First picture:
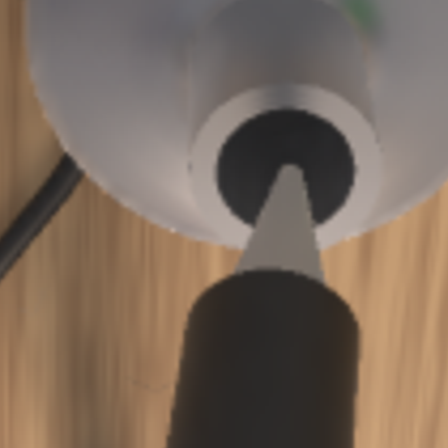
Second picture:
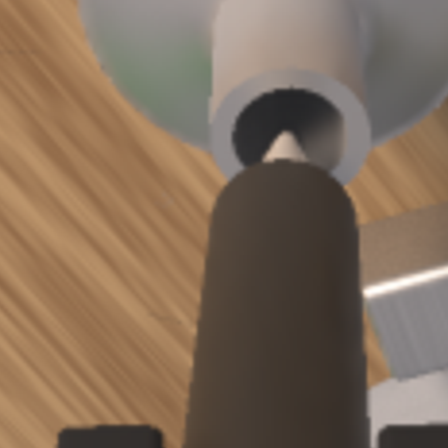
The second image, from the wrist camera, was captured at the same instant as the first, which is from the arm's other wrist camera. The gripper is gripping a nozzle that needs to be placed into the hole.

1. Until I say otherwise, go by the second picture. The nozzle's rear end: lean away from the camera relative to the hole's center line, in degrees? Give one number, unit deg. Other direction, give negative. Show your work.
If it were straight, the nozzle would be seen about 32° from end-on
It's seen about 21° from end-on
Its rear end leans 32 - 21 = 11° towards the camera, so its leading end points away from the camera
Final answer: -11
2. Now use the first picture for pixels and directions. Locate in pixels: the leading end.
(291, 174)
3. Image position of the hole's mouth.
(285, 172)
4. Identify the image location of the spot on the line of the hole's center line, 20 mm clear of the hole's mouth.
(292, 271)
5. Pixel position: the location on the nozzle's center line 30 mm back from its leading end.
(267, 379)
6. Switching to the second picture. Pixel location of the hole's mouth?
(290, 137)
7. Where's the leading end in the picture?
(286, 141)
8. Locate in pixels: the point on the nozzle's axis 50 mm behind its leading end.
(280, 343)
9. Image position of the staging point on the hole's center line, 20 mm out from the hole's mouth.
(293, 239)
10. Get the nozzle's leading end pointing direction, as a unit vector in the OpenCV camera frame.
[0.04, -0.32, 0.95]
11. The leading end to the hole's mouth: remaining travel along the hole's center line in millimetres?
0.4 mm
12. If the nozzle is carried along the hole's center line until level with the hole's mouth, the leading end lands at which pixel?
(286, 140)
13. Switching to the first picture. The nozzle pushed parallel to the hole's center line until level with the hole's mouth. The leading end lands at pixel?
(290, 172)
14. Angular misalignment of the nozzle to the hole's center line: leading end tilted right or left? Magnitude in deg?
Right, 6°
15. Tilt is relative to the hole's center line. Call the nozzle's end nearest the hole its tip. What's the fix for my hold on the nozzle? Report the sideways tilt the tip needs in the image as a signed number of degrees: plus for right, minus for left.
-6°
